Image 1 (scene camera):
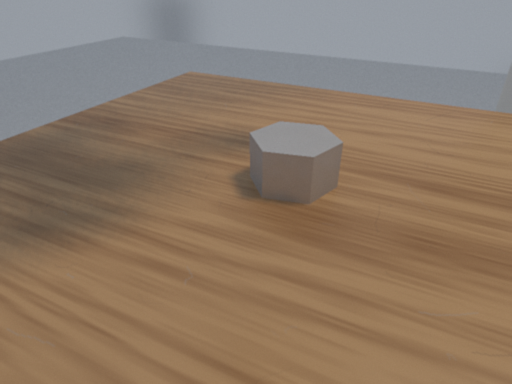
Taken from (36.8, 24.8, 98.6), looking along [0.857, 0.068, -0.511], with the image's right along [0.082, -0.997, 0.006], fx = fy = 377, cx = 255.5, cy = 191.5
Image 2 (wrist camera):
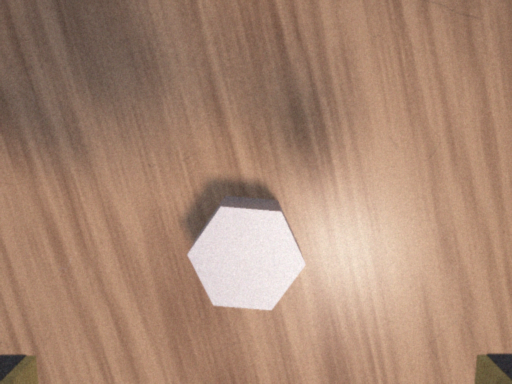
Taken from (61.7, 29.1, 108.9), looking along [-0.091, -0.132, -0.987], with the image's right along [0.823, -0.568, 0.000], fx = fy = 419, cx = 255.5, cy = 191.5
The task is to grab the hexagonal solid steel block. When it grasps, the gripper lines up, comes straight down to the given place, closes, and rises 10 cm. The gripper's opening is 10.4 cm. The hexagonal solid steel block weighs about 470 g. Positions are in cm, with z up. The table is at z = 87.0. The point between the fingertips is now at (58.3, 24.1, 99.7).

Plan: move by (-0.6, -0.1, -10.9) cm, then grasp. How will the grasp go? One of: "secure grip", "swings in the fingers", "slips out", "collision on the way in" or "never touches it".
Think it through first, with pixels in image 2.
Open fingertips: (142, 255) and (351, 255)
Their height above the table: 1.9 cm
Way in: clear.
The fingers overlap it by 1.1 cm from their tips.
Width at the pads: 5.5 cm
Once gripped, the pads press on it head-on.
Weight: about 470 g
Center of mass: (247, 250), 0.2 cm horizontally from the middle of where it's gripped
The pads can hold that.
Answer: secure grip

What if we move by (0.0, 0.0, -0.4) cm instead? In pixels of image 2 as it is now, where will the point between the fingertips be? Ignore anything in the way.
(256, 370)

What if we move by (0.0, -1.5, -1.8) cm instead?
(286, 381)
